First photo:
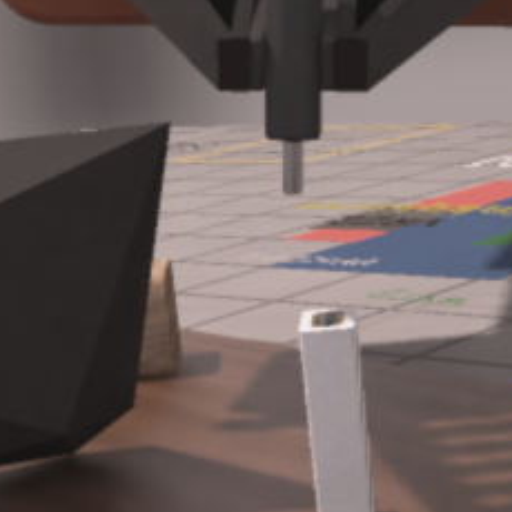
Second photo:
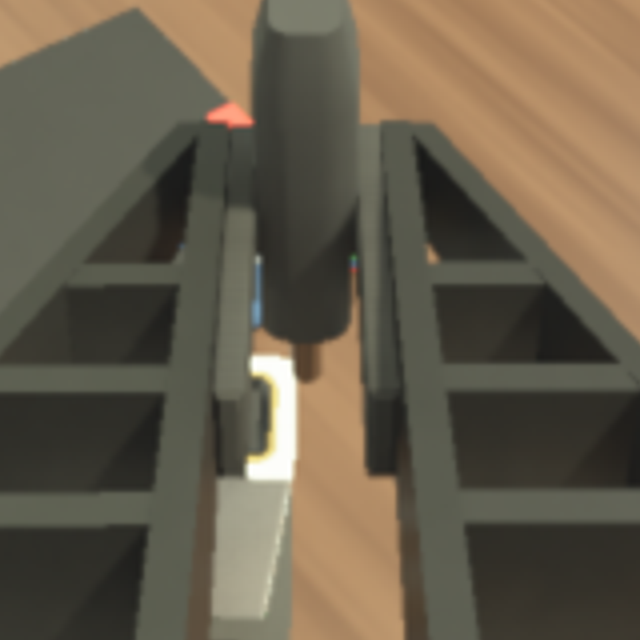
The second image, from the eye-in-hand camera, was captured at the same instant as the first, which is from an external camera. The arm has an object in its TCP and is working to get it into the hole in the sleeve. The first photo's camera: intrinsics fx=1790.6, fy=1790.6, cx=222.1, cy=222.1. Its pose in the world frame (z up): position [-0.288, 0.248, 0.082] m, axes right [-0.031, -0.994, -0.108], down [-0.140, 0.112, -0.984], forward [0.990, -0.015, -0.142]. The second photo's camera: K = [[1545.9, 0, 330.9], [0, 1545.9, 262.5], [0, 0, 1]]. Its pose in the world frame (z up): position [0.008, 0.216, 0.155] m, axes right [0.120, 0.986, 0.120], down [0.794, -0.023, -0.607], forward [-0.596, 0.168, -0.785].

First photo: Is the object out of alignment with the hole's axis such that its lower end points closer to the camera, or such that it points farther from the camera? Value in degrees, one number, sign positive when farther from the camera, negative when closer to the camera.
0

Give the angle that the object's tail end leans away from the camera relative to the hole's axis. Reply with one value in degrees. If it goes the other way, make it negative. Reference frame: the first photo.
0

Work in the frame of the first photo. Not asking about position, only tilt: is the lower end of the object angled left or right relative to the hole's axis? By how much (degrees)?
left, 6°

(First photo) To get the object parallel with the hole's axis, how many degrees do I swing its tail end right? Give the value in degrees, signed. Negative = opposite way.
-6

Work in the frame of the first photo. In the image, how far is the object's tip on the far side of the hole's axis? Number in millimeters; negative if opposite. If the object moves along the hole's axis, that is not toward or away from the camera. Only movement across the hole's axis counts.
3.2

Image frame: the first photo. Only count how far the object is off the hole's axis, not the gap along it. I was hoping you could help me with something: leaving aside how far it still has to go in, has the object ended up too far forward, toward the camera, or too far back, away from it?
back

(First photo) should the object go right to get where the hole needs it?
yes

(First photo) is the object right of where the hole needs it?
no

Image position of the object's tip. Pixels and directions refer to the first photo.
(293, 191)

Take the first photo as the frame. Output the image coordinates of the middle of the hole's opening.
(327, 319)

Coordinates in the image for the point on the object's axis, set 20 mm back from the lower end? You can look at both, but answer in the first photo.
(294, 34)

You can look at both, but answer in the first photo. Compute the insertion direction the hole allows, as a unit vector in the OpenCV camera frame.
[0.11, 0.98, 0.14]

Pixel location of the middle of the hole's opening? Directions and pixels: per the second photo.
(255, 415)

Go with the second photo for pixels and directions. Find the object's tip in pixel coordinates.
(306, 342)

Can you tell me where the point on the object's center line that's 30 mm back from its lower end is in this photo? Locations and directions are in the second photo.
(305, 80)

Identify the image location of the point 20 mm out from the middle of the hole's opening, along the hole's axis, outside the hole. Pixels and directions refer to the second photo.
(275, 283)

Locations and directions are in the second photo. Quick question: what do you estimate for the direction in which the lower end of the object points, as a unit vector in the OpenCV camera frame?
[-0.01, 0.61, 0.79]

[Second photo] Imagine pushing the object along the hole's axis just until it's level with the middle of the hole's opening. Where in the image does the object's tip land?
(286, 446)

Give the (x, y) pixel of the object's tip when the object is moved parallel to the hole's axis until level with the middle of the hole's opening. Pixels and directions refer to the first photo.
(306, 316)
